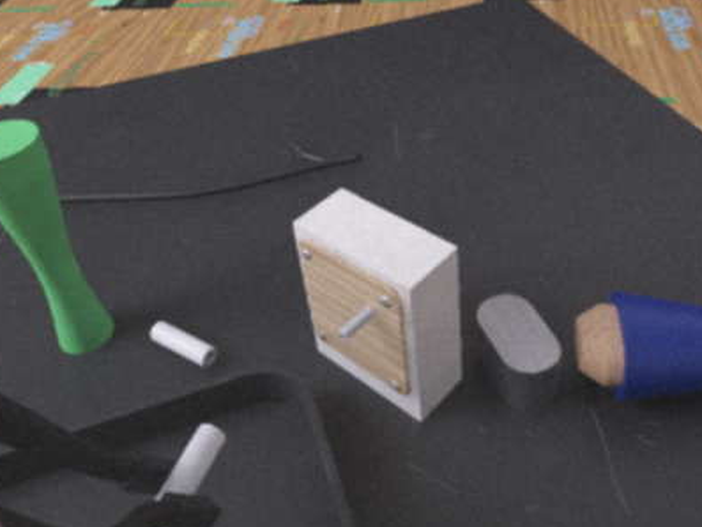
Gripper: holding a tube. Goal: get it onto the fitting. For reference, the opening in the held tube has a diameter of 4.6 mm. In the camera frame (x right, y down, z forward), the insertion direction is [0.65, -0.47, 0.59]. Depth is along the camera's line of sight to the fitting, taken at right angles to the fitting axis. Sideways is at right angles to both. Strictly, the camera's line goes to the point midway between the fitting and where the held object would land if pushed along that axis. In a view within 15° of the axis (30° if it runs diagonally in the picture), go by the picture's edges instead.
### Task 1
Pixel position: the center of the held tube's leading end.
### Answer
[213, 432]
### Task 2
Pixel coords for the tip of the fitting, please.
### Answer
[341, 336]
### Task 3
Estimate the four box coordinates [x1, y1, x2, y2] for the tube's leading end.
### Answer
[200, 423, 225, 441]
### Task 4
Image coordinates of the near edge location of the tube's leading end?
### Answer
[217, 427]
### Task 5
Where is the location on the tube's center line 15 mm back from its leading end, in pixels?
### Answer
[185, 479]
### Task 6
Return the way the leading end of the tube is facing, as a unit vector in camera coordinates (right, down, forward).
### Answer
[0.32, -0.58, 0.74]
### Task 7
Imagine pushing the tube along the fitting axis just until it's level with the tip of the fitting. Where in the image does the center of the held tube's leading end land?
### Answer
[331, 330]
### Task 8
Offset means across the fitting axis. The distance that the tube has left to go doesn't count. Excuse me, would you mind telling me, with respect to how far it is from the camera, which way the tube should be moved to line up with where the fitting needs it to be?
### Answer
Nearer the camera
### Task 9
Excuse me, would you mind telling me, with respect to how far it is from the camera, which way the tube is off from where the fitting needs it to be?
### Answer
Too far from the camera
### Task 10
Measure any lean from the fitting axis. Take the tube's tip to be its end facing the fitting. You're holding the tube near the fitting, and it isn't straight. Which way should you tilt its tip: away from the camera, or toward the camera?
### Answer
toward
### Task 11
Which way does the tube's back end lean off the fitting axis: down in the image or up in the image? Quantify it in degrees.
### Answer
Down, 18°
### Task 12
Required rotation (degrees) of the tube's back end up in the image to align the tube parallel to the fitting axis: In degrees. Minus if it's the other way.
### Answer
18
